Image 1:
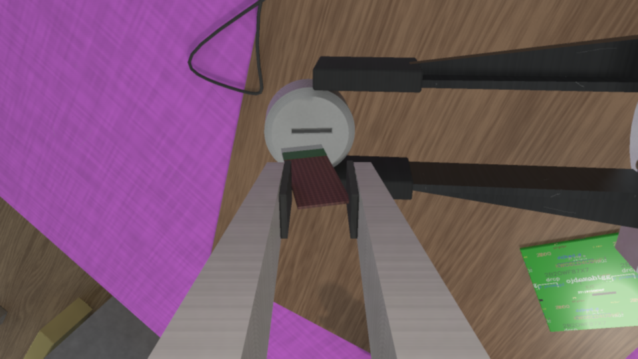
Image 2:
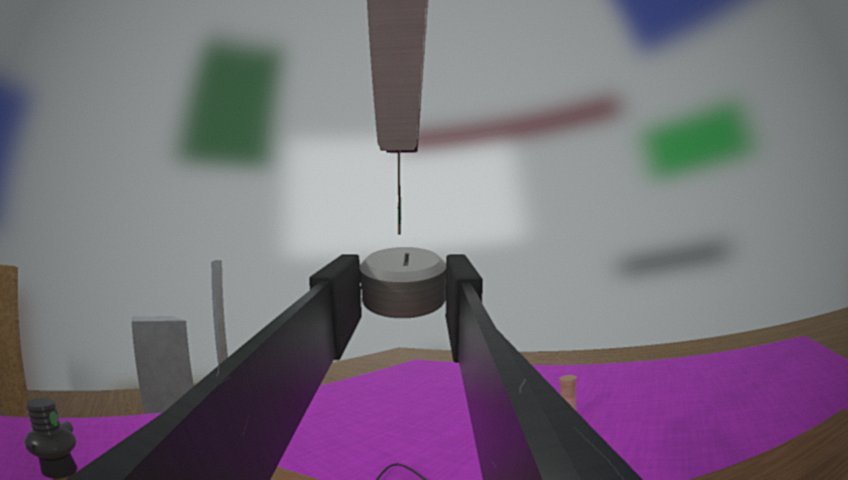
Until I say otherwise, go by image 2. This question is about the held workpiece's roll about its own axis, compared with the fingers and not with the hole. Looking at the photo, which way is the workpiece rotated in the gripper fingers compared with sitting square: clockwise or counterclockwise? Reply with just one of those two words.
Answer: counterclockwise
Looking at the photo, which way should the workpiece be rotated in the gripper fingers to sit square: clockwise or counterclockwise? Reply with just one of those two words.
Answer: clockwise
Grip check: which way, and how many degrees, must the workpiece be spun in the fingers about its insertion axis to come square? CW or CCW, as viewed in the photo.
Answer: CW 2.7°
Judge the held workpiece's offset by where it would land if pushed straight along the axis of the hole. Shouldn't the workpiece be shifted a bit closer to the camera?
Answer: Yes
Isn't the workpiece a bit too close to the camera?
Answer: No
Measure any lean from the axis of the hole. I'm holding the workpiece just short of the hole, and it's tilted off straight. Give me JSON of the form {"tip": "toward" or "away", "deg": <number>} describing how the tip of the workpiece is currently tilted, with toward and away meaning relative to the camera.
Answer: {"tip": "away", "deg": 5.9}
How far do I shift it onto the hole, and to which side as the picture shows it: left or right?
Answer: 2 mm to the right
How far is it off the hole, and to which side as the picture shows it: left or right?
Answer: 2 mm to the left
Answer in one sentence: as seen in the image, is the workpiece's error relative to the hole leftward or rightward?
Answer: Its error is leftward.
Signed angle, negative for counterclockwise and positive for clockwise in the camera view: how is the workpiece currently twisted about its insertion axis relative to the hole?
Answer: -2.7°
